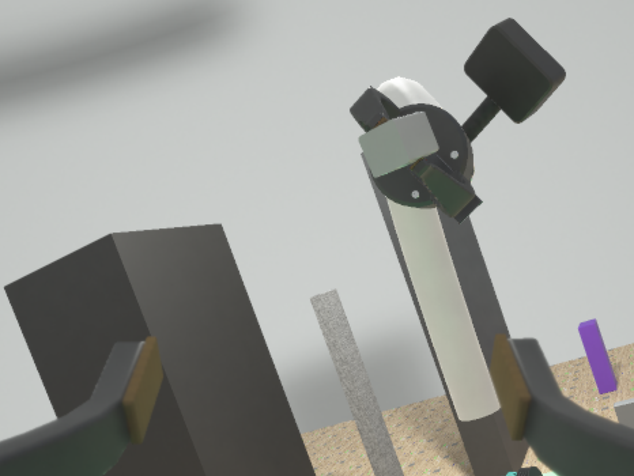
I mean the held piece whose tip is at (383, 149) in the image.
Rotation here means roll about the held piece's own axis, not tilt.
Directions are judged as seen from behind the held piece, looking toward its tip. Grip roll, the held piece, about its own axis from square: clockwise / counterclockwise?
Counterclockwise
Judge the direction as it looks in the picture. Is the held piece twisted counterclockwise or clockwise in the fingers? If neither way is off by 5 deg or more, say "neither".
Clockwise
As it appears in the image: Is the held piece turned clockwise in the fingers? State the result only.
Yes
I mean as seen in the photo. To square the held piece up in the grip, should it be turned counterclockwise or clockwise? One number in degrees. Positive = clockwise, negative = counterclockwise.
-23
